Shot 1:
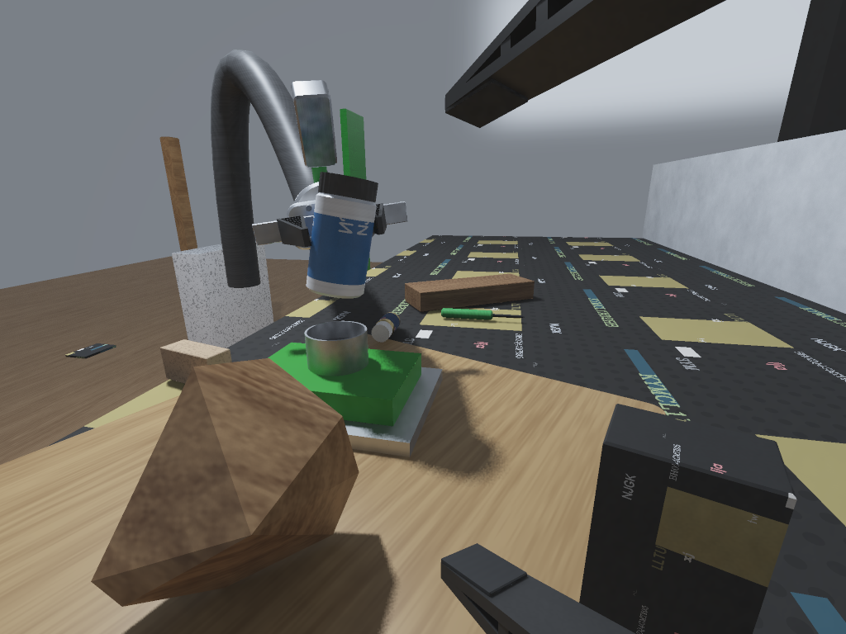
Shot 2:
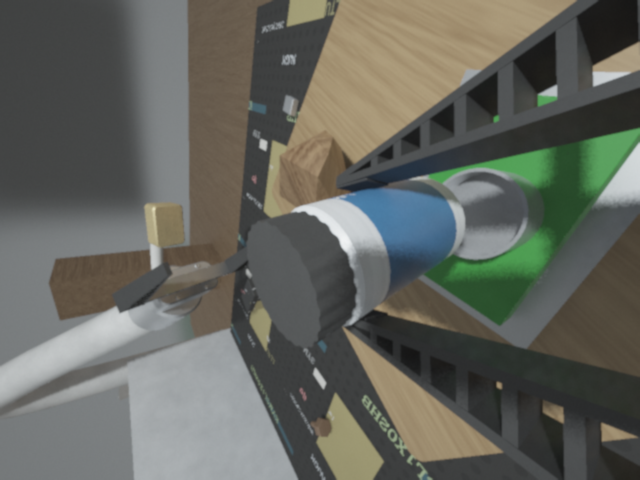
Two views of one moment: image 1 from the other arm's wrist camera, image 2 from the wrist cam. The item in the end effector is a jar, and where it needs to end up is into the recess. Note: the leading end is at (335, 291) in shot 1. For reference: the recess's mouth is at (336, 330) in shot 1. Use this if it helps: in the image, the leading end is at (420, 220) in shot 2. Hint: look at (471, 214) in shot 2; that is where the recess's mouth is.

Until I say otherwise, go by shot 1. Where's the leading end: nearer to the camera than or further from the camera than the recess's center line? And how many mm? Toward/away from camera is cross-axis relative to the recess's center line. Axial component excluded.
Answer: nearer, 8.6 mm

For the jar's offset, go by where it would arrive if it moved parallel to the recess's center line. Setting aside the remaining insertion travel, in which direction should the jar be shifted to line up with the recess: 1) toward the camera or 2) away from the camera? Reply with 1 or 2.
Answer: 2

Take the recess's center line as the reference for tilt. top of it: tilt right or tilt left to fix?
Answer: left

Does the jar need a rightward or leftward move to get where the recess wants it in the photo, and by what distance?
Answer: Leftward, 1.2 mm

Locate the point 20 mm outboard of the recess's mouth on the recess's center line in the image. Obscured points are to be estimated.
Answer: (334, 303)

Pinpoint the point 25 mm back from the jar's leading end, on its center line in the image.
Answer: (339, 255)

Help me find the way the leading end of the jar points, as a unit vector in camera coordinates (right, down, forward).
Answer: [-0.17, 0.95, 0.24]

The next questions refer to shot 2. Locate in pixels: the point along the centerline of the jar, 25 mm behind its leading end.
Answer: (386, 235)

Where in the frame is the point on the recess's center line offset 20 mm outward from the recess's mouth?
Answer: (451, 216)

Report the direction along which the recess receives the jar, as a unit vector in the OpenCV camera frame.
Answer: [0.79, -0.10, 0.60]

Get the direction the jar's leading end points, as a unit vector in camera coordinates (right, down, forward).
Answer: [0.76, -0.29, 0.58]

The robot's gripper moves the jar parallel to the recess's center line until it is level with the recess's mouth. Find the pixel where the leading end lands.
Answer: (453, 217)

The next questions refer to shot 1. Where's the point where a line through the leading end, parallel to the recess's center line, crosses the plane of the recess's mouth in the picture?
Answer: (338, 334)
